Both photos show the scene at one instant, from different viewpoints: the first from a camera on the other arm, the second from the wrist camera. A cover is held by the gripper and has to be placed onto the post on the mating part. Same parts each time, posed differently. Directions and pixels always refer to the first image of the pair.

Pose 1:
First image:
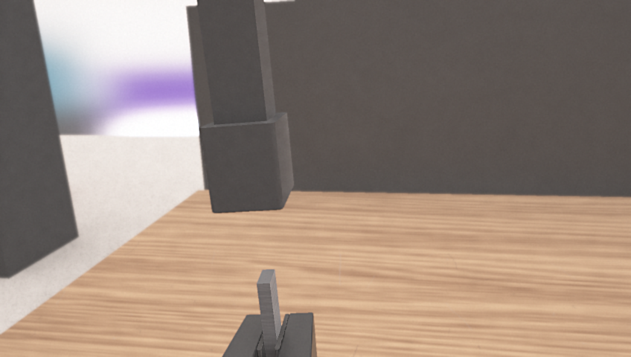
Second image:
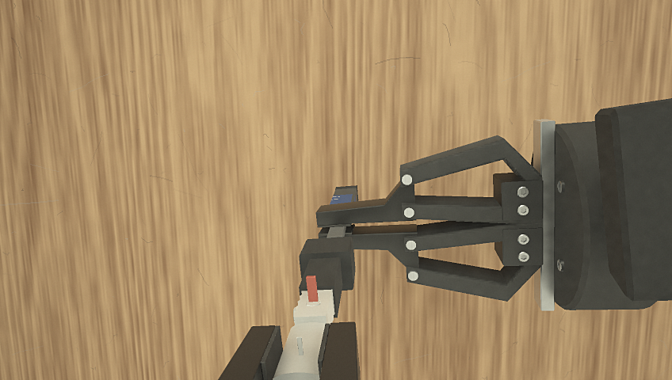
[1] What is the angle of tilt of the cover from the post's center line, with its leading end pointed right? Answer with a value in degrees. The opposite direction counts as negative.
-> 0
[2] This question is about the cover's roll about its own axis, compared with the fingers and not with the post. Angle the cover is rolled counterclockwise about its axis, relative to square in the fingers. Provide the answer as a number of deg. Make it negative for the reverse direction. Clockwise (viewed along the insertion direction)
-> 0
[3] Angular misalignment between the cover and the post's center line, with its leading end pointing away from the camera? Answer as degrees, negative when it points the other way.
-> 0
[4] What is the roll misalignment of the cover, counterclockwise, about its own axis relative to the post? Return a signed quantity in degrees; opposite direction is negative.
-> 0
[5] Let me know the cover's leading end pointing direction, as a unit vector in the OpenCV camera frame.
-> [0.08, 0.96, 0.25]

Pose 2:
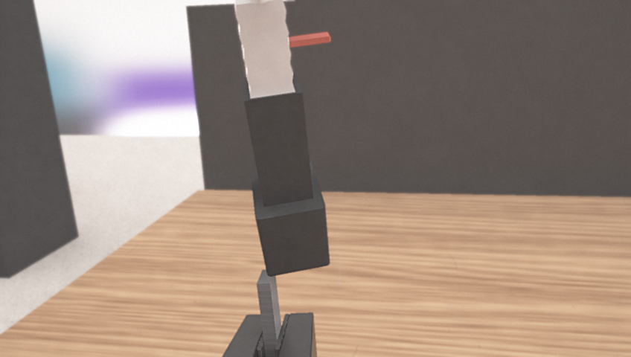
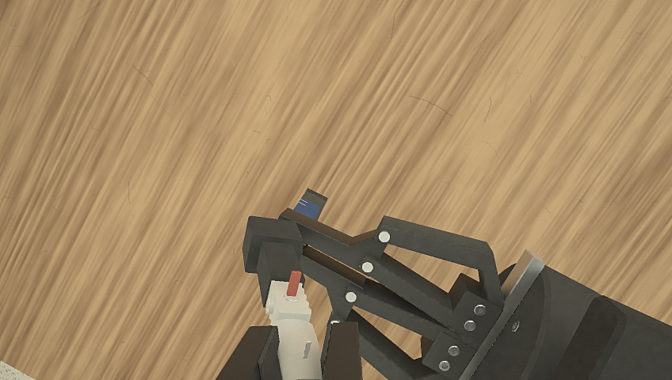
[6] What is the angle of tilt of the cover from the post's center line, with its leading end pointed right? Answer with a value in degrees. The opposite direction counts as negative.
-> 3
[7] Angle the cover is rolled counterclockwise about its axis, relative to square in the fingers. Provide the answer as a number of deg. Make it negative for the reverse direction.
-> -20
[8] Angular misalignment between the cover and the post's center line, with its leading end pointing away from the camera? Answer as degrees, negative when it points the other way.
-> 20
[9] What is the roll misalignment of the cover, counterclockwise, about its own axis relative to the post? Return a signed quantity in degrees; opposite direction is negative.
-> 13
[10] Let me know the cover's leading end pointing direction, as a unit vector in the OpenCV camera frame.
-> [0.08, 0.82, 0.57]

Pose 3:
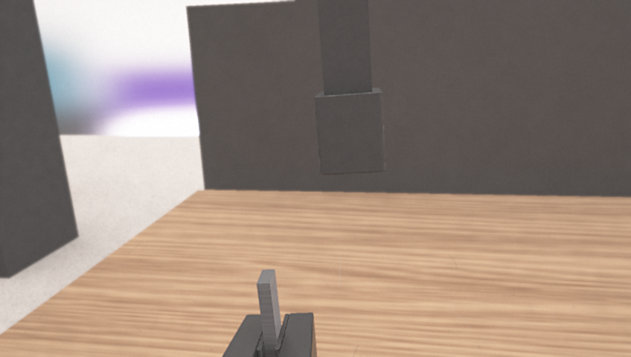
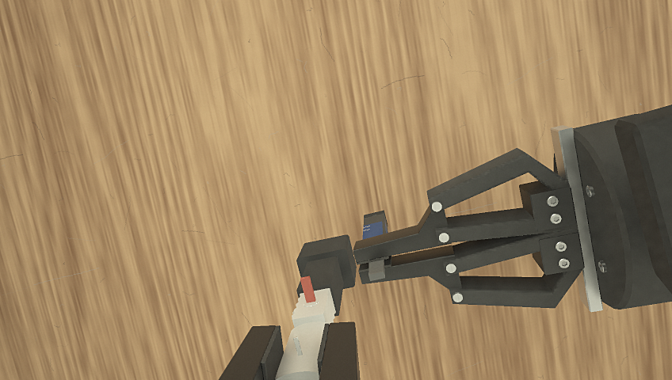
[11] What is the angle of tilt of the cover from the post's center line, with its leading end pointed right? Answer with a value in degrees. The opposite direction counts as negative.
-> 0
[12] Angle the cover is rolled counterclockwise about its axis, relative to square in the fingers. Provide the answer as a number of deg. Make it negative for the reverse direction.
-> 8
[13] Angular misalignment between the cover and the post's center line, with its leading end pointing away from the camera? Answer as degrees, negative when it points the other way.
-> 0
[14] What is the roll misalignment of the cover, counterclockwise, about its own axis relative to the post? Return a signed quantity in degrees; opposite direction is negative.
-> -1
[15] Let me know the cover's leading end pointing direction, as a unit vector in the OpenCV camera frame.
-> [0.08, 0.96, 0.26]
